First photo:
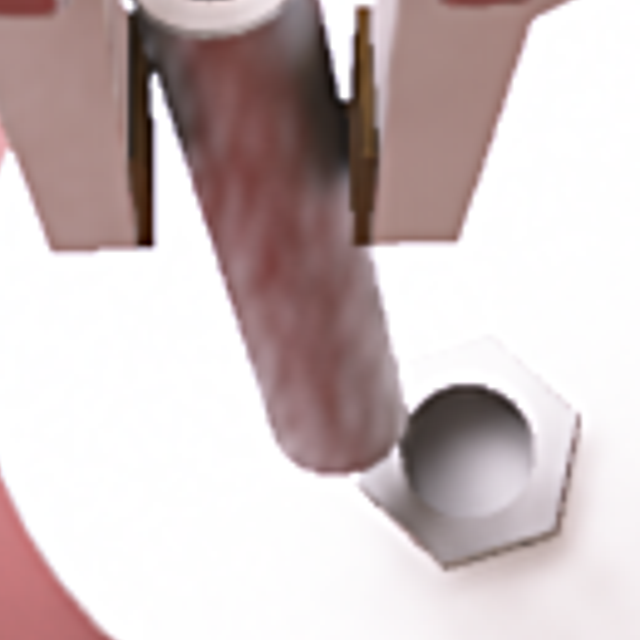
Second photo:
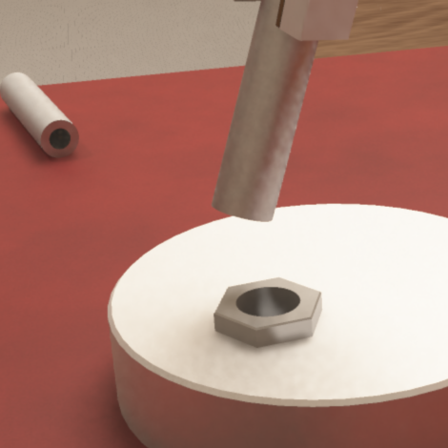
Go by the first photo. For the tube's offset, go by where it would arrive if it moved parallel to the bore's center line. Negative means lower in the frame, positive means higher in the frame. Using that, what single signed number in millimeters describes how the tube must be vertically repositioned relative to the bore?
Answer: -2 mm
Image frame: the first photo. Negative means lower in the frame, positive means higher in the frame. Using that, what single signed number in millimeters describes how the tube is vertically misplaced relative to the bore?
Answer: +2 mm
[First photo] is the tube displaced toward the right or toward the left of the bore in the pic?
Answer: toward the left
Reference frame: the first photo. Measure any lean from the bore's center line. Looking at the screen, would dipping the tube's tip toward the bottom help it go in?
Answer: No
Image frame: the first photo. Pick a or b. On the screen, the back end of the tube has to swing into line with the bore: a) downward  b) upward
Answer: a
